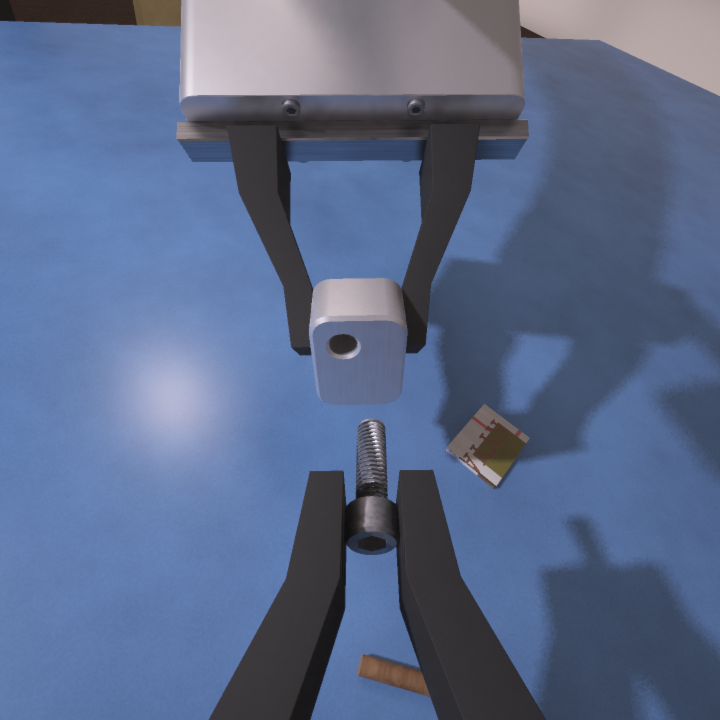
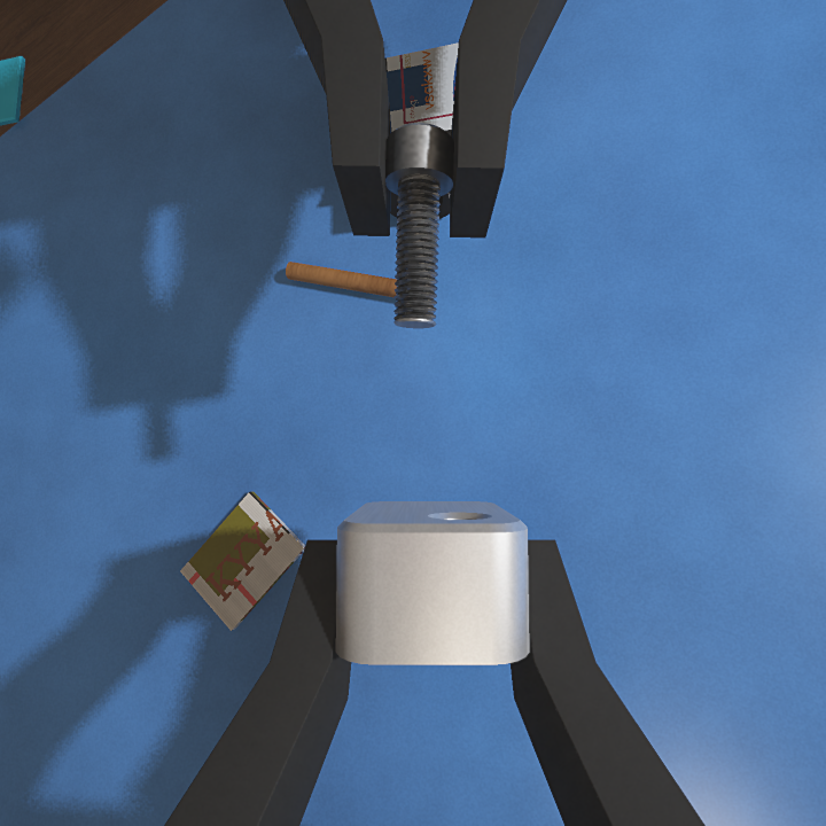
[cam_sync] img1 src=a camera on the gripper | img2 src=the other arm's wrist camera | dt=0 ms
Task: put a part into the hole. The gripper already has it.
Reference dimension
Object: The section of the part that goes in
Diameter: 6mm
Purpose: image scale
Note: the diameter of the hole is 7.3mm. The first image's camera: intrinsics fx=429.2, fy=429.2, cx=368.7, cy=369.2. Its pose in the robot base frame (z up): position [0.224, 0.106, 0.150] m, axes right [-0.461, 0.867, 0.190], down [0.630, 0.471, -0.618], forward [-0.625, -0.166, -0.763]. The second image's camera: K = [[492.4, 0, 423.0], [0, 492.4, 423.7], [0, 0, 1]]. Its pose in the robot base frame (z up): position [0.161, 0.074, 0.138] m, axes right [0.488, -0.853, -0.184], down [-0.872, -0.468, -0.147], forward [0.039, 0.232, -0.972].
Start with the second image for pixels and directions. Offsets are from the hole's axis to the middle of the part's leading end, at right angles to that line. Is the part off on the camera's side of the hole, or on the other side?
the camera's side

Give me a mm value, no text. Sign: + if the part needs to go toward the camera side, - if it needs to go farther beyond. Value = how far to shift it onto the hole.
-1.9

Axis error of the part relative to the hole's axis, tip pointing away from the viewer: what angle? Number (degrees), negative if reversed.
5

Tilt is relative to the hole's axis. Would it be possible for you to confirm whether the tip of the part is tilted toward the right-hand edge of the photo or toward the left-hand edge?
It is tilted toward the left-hand edge.

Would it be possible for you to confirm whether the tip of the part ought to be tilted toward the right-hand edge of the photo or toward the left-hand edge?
It ought to be tilted toward the right-hand edge.
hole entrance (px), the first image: (343, 347)
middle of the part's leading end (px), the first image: (371, 427)
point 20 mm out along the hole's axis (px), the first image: (342, 409)
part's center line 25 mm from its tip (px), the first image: (371, 543)
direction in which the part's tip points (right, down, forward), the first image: [0.00, -0.66, 0.75]
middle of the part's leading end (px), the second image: (414, 325)
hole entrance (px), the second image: (459, 515)
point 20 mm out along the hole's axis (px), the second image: (459, 371)
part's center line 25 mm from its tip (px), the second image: (420, 140)
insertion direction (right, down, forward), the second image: [0.00, 1.00, -0.07]
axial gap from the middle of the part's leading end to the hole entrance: 26.1 mm
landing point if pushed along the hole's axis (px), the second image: (414, 517)
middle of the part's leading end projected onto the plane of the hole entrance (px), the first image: (367, 341)
